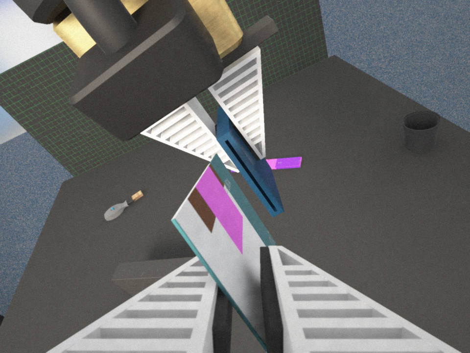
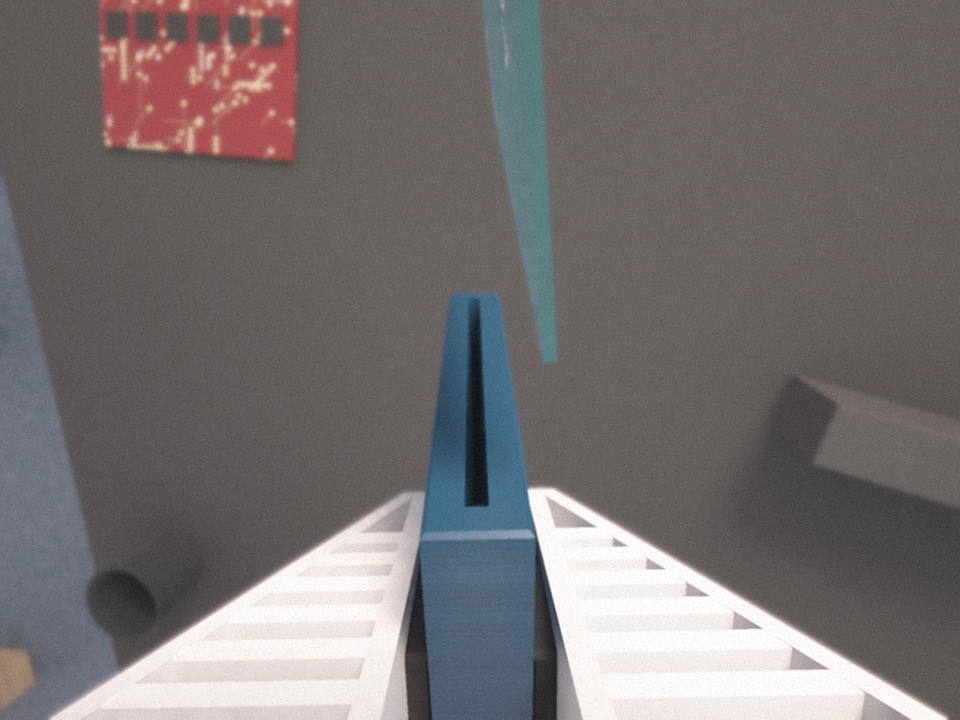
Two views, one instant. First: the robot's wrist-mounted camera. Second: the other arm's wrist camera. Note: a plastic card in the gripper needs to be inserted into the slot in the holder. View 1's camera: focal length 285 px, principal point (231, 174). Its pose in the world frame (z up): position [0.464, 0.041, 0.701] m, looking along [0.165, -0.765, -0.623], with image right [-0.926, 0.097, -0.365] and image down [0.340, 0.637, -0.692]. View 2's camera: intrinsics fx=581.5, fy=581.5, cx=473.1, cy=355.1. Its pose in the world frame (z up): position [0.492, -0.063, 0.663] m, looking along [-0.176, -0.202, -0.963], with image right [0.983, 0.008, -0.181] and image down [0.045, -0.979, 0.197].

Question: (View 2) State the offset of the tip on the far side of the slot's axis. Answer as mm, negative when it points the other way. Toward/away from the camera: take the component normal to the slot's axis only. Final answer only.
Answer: -2.9

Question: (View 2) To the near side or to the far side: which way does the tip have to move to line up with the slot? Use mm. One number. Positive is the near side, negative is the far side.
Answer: -2.9

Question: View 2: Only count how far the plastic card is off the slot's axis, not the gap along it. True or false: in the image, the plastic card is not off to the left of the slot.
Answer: True

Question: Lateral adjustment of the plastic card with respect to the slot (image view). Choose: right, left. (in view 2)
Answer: Left

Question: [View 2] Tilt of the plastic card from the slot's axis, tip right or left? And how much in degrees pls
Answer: Right, 6 degrees

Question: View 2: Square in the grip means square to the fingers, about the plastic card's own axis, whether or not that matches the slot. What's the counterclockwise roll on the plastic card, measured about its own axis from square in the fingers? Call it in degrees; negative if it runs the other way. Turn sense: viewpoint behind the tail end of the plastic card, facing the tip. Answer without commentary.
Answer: 31

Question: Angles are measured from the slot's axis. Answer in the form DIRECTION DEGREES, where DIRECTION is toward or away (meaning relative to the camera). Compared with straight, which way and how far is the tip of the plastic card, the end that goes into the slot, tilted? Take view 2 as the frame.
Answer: away 17

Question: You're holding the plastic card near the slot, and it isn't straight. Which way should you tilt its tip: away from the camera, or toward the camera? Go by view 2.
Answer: toward
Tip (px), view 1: (246, 199)
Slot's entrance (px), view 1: (253, 178)
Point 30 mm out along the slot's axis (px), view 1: (259, 211)
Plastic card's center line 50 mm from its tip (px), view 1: (247, 245)
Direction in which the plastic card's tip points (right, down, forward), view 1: [0.04, -0.21, 0.98]
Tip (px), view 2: (514, 193)
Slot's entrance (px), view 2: (474, 364)
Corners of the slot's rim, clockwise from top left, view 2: (468, 299), (479, 298), (489, 502), (464, 503)
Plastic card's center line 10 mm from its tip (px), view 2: (504, 88)
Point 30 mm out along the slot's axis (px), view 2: (467, 85)
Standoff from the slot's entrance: 19.9 mm
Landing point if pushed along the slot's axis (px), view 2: (513, 373)
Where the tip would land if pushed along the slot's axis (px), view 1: (243, 178)

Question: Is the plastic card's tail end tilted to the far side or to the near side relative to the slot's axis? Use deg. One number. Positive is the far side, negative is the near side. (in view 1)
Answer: -18

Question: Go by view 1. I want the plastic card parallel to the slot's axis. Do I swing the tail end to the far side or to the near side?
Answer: Far side
